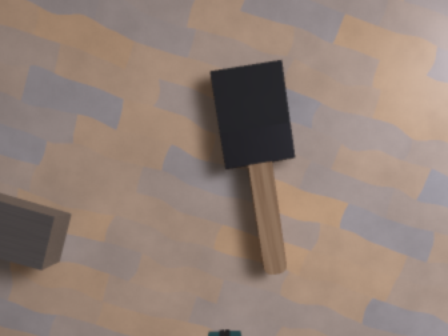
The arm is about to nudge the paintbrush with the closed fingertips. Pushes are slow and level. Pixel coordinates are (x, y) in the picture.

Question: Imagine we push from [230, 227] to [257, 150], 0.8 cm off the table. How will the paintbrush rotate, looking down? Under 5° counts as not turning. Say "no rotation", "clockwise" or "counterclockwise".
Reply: no rotation
